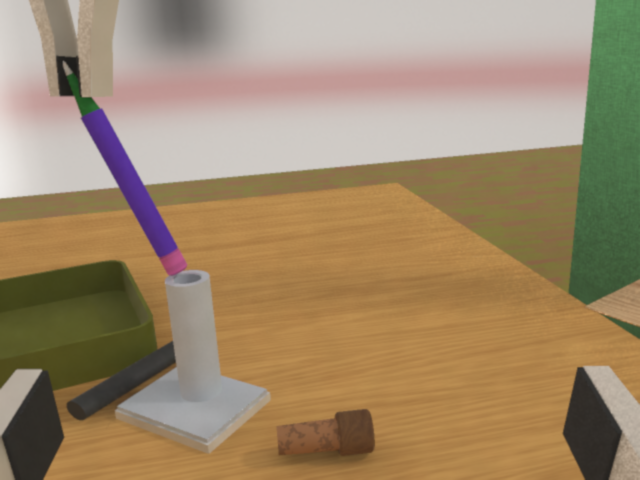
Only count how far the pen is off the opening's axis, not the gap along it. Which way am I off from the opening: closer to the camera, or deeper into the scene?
Deeper into the scene.
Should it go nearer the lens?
Yes
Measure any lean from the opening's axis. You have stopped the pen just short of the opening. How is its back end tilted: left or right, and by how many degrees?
Left, 21°
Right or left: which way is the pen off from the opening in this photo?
It's off to the left.
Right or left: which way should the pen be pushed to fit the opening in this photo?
It should be pushed to the right.
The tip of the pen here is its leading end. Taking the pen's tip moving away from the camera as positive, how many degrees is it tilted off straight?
-8°
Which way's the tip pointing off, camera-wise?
Toward the camera.
